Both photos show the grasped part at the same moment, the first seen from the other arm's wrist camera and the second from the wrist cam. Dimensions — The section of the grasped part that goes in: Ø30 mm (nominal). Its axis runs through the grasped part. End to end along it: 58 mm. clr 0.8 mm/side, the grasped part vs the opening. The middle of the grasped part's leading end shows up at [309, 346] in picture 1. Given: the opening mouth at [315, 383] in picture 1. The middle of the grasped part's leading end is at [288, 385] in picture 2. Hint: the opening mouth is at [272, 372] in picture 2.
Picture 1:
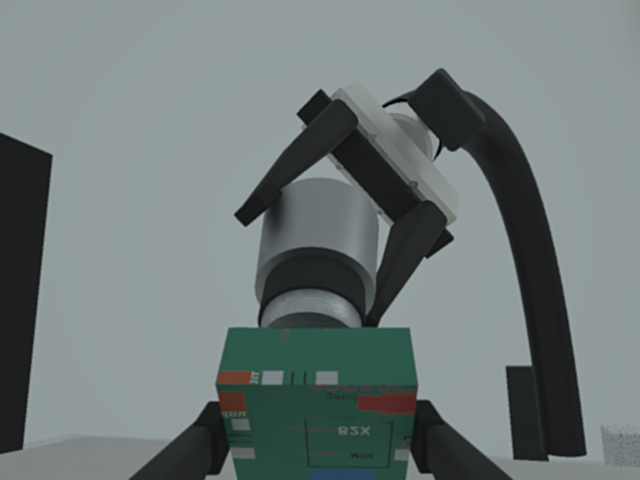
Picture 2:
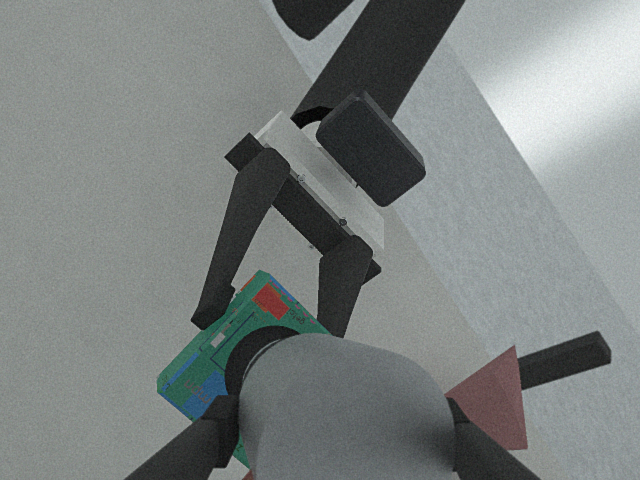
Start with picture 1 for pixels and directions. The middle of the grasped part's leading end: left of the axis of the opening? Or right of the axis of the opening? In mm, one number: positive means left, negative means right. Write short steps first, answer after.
Tip at [309, 346], opening at [315, 383]
Gap along the axis ≈ 12.4 mm
Pushed straight in, it lands at [307, 381]
Its miss has a component of 8.1 px left
Scale that way ≈ 3.7 px/mm
Offset = 8.1 / 3.7 = 2.2 mm
So: 2.2

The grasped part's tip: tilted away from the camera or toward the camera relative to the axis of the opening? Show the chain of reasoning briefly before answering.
Tip at [309, 346]
50 mm back along its center line: [319, 239]
If it were straight, that would be at [315, 243]
The difference has a component of 3.7 px toward the camera
At about 2.19 px/mm, that's 3.7 / 2.19 = 1.7 mm
Its back end leans asin(1.7 / 50) = 2° that way, so its tip points away from the camera
So: Away

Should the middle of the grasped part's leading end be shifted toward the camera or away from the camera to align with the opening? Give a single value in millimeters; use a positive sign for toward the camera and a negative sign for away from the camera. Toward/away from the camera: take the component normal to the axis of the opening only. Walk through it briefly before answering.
Picture 1: tip at [309, 346], opening at [315, 383]
Picture 2: tip at [288, 385], opening at [272, 372]
Let g be the gap along the axis, d the offset away from picture 1's camera, and s the offset to the right in picture 1
s ≈ -2.2 mm
In picture 1 it looks 10.4 mm out along the axis: 0.79 g - 0.62 d - 0.01 s = 10.4
In picture 2 it looks 1.3 mm across the axis (right is positive): -0.98 d - 0.19 s = 1.3
Solving: g = 12.4 mm, d = -0.9 mm
So: -0.9

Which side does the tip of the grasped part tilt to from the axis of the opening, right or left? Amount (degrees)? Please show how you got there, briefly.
Tip at [309, 346]
50 mm back along its center line: [319, 239]
If it were straight, that would be at [315, 243]
The difference has a component of 3.5 px right
At about 2.73 px/mm, that's 3.5 / 2.73 = 1.3 mm
Its back end leans asin(1.3 / 50) = 1° that way, so its tip points left
So: Left, 1 deg
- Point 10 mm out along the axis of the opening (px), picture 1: [316, 355]
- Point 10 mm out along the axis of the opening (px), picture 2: [279, 381]
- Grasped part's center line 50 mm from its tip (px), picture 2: [348, 443]
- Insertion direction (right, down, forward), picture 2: [-0.31, -0.02, 0.95]
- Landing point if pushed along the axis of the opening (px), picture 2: [279, 374]
